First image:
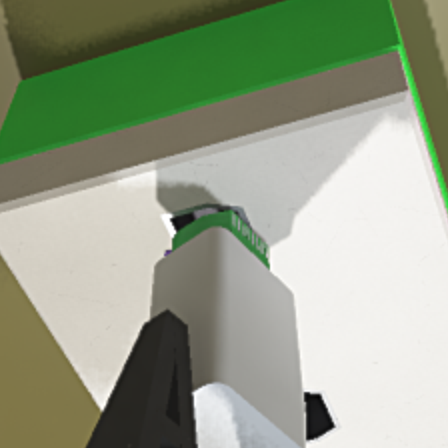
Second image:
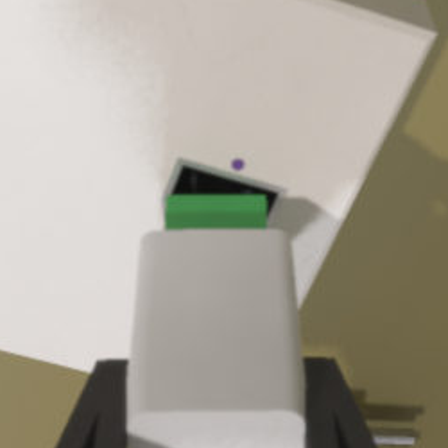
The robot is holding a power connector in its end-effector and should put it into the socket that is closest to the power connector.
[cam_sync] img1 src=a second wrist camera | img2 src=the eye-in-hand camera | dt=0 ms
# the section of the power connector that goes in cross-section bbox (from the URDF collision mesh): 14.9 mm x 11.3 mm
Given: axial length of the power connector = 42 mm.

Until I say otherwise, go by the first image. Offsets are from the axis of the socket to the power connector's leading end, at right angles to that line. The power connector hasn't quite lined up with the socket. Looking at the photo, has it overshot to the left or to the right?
It has overshot to the right.
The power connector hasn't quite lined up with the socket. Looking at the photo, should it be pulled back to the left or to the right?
It should be pulled back to the left.
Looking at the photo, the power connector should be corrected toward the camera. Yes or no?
No
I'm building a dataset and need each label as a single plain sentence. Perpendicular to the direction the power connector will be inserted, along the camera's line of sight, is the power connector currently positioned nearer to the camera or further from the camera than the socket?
It is positioned nearer to the camera.
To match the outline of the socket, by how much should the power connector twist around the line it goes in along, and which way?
Clockwise, 19.4°.
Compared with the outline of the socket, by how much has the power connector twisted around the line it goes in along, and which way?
Anticlockwise, 19.4°.
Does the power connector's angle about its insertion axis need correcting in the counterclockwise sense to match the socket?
No.
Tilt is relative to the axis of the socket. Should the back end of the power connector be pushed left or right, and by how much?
Left, 1.7°
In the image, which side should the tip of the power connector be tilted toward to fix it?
Right
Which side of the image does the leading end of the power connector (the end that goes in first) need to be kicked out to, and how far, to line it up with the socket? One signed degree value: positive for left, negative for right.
-1.7°
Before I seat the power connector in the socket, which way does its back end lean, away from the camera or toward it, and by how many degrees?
Toward the camera, by 2.0 degrees.
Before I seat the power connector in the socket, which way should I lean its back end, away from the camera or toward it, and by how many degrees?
Away from the camera, by 2.0 degrees.
